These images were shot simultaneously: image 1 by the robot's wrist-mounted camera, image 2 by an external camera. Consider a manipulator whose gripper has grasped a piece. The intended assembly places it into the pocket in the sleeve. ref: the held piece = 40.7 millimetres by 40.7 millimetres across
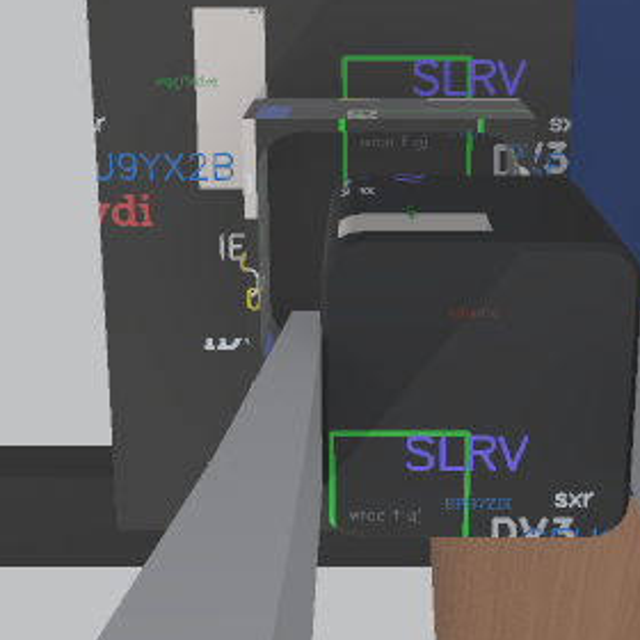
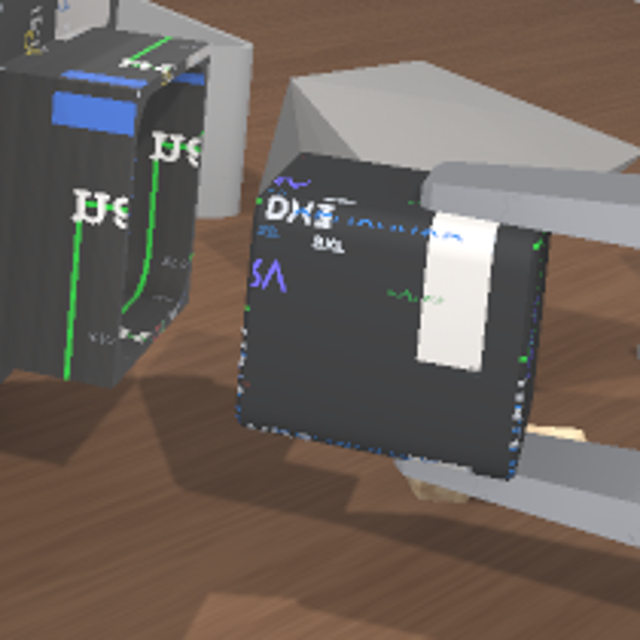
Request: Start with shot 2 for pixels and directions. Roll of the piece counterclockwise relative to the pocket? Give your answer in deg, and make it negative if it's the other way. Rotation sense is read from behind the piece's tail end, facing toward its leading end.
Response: 0
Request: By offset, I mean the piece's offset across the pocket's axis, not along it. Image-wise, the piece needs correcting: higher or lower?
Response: Higher
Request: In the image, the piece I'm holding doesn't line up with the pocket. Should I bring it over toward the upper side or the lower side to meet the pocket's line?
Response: upper
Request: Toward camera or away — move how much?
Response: 2 mm toward the camera.
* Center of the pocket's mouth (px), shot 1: (388, 260)
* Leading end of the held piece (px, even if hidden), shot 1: (454, 296)
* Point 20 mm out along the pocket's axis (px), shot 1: (390, 292)
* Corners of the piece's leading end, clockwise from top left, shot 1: (335, 179), (579, 179), (568, 407), (336, 407)
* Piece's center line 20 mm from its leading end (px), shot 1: (464, 335)
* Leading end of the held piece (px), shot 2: (268, 282)
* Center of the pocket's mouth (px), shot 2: (164, 204)
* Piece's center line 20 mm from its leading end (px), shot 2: (383, 303)
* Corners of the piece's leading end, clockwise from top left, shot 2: (300, 151), (281, 355), (234, 427), (254, 200)
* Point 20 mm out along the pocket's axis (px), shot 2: (275, 223)
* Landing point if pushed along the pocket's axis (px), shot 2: (158, 263)
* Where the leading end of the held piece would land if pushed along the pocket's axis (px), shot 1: (447, 264)
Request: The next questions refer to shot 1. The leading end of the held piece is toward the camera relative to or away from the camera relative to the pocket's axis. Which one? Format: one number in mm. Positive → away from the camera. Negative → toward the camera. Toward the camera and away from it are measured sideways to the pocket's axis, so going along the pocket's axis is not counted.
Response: 2
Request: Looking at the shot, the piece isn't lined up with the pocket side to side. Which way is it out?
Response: Right
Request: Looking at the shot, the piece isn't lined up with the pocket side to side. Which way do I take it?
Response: Left
